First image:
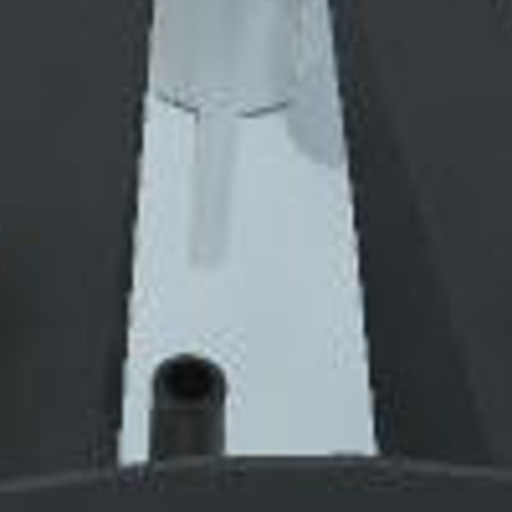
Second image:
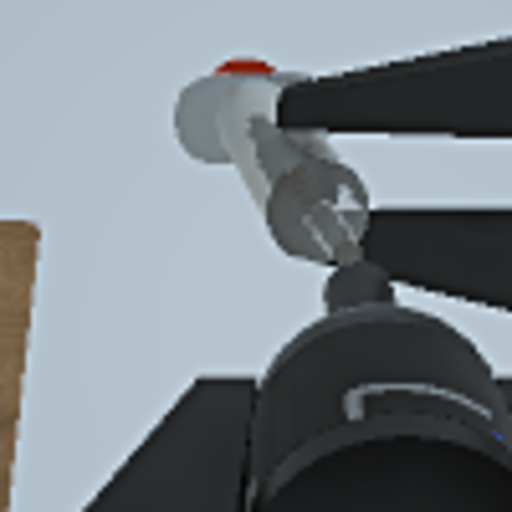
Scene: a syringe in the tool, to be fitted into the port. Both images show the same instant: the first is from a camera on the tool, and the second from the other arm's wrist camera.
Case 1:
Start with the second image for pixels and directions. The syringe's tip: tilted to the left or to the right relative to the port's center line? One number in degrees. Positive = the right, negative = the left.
10
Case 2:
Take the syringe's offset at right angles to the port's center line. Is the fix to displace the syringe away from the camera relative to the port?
No
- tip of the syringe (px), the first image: x=206, y=259
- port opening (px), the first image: x=189, y=381
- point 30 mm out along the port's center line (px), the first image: x=201, y=181
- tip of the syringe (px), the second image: x=347, y=253
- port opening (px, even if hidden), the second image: x=358, y=293
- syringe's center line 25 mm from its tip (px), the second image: x=315, y=206
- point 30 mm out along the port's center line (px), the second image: x=347, y=221
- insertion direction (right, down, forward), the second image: [0.05, 0.41, -0.91]
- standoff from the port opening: 18.4 mm
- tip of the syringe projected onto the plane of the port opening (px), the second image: x=354, y=301
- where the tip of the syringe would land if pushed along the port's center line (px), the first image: x=198, y=378
